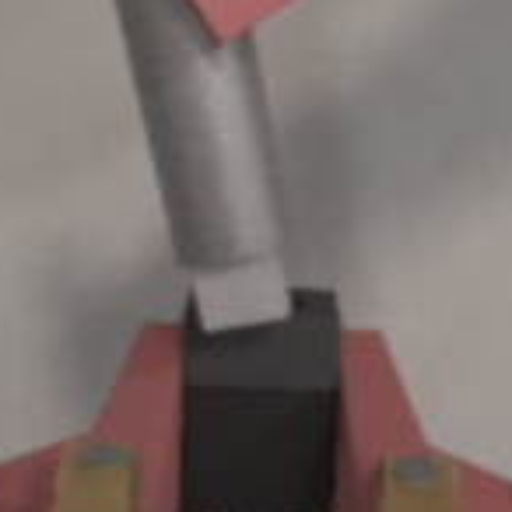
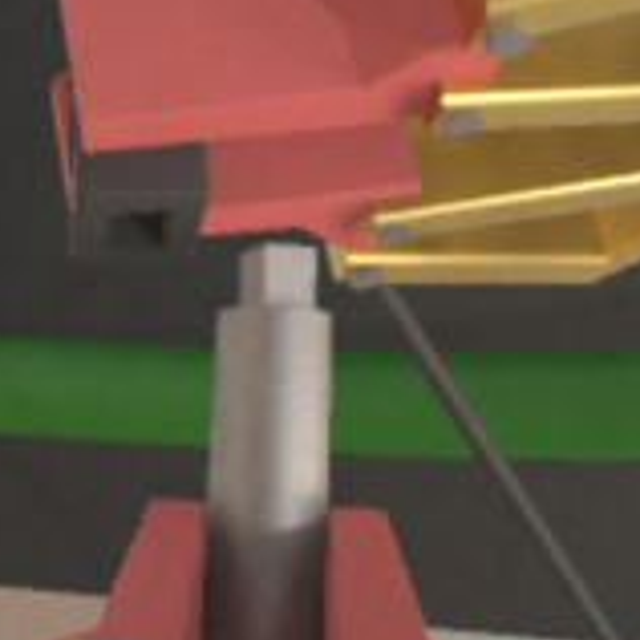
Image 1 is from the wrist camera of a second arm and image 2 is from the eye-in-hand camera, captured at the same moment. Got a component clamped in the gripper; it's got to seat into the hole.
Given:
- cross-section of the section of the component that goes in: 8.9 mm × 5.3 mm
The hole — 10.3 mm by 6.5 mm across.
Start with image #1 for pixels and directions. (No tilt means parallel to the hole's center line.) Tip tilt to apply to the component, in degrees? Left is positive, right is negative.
+15°
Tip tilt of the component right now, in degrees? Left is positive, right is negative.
-15°
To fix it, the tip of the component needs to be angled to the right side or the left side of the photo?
It needs to be angled to the left side.
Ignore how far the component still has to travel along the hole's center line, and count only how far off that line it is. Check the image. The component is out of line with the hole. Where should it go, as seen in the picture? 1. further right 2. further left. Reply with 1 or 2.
1
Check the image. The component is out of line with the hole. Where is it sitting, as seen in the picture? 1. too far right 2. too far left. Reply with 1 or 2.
2
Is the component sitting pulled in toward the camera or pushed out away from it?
Pulled in toward the camera, 15 mm.
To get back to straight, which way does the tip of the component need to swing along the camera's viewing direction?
Away from the camera
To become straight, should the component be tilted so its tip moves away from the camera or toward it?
It should be tilted so its tip moves away from the camera.
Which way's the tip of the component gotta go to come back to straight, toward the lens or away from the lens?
Away
